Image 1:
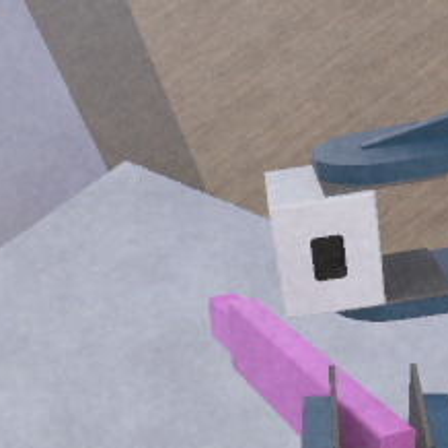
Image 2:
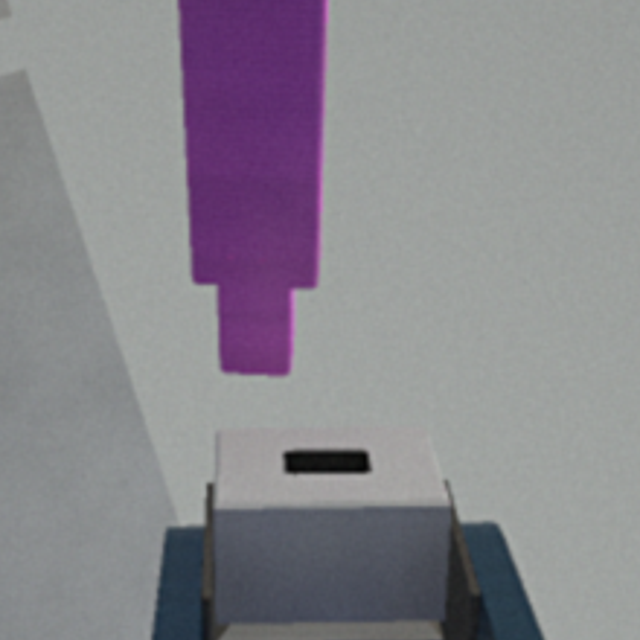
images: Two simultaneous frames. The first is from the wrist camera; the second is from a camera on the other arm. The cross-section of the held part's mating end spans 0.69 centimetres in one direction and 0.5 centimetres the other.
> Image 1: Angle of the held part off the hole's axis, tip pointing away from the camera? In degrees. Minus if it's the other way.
+1
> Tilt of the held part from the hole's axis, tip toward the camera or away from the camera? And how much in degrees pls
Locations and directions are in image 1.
Away, 1°
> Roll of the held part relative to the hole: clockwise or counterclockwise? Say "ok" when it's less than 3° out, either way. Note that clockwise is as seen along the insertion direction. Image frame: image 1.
Clockwise
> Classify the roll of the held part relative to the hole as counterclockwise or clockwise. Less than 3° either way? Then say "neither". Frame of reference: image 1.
Clockwise
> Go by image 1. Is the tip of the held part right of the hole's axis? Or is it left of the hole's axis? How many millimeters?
Left, 18.6 mm
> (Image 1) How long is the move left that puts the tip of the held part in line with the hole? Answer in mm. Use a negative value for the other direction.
-18.6
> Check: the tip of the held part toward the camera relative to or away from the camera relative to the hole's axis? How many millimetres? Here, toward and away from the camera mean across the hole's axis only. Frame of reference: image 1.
Away, 6.4 mm
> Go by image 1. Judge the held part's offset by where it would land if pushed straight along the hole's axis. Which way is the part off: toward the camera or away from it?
Away from the camera, 6.4 mm.
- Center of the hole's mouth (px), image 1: (329, 258)
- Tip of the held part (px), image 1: (223, 314)
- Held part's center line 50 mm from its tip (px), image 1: (354, 435)
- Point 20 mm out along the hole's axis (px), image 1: (340, 303)
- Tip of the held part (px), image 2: (257, 359)
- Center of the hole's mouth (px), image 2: (326, 461)
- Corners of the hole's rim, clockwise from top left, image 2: (282, 450), (367, 449), (372, 473), (284, 475)
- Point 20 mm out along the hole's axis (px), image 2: (329, 226)
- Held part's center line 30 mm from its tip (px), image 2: (254, 61)
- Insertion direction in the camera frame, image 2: [0.01, 0.87, 0.49]
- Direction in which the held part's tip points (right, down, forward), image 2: [0.01, 0.65, 0.76]
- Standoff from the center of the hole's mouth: 3.0 mm
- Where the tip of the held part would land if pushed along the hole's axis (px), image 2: (257, 389)
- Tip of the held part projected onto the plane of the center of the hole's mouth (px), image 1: (223, 307)
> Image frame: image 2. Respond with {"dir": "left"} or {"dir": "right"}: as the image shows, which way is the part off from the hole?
{"dir": "left"}
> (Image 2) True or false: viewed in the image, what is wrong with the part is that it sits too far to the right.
False
